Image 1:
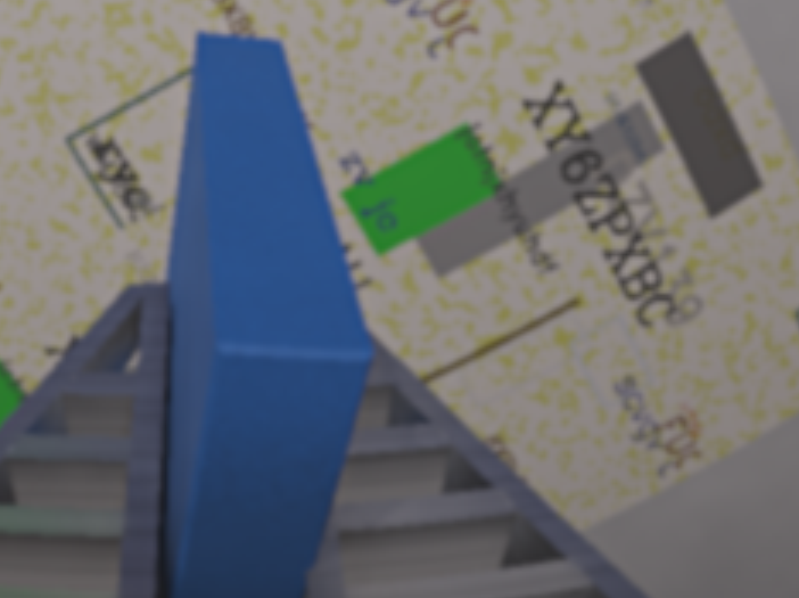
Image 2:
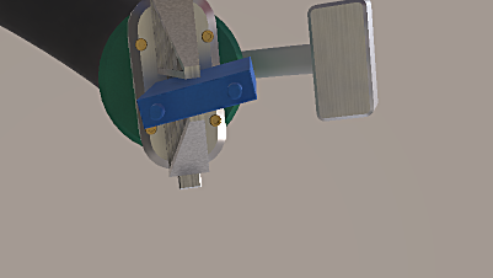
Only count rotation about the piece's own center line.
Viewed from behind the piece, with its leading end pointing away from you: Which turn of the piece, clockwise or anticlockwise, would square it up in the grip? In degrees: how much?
9° anticlockwise
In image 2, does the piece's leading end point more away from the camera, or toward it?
toward
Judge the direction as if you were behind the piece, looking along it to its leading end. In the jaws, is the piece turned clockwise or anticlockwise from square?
clockwise
